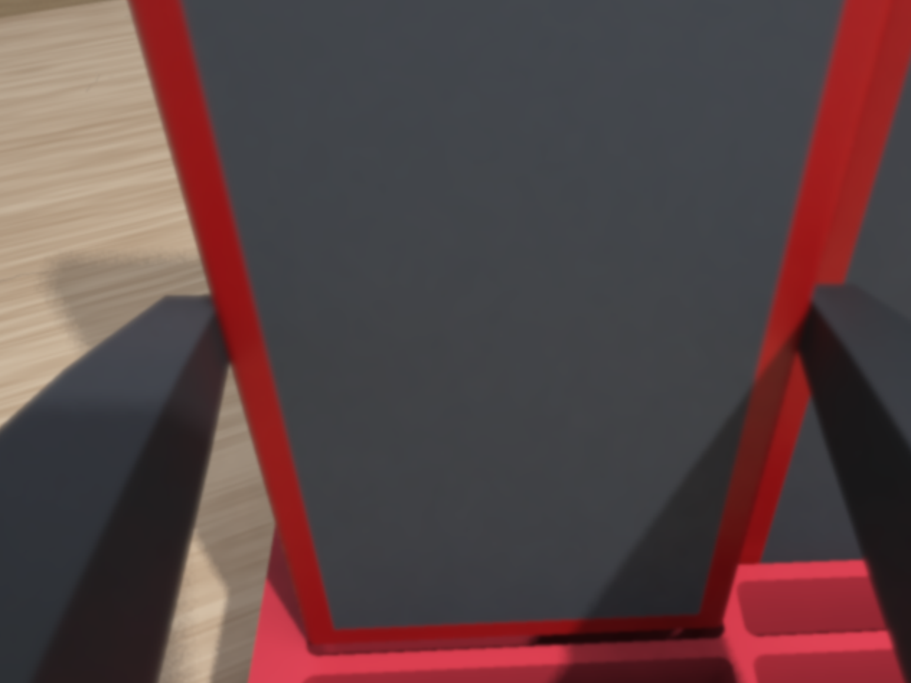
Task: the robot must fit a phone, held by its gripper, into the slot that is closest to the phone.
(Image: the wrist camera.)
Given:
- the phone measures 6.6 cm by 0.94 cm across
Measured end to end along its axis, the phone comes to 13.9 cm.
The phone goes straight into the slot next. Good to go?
Yes. It's lined up and straight, so guide it straight in.
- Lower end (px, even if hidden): (517, 612)
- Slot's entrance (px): (517, 617)
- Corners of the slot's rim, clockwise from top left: (312, 598), (715, 582), (727, 638), (304, 656)
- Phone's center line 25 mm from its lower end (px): (518, 517)
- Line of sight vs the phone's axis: 32°
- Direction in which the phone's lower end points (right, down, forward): [-0.03, 0.71, 0.71]
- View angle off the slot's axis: 32°
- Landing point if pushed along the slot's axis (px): (517, 618)
